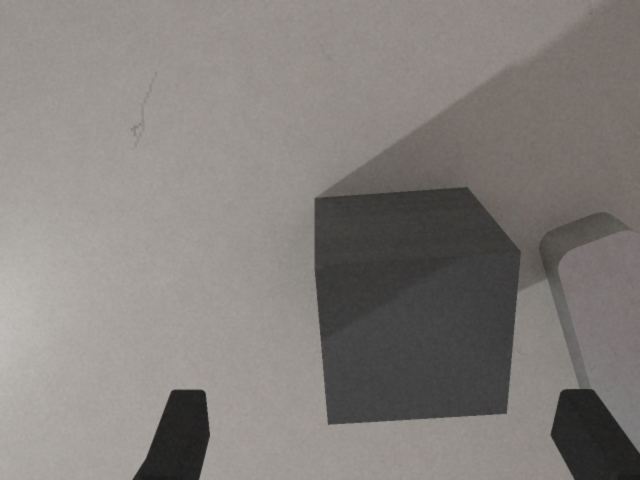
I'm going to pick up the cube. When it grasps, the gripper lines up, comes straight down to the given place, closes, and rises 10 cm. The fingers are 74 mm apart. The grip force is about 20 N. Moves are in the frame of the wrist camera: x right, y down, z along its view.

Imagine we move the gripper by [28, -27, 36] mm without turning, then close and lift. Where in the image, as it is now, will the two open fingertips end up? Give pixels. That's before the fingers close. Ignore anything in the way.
[334, 274] and [596, 274]

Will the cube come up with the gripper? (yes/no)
no

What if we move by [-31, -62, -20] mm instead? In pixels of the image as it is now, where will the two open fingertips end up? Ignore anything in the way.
[11, 97] and [431, 98]

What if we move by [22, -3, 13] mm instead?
[314, 383] and [625, 383]

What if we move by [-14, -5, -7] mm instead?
[132, 397] and [501, 397]

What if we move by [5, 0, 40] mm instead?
[255, 368] and [512, 368]
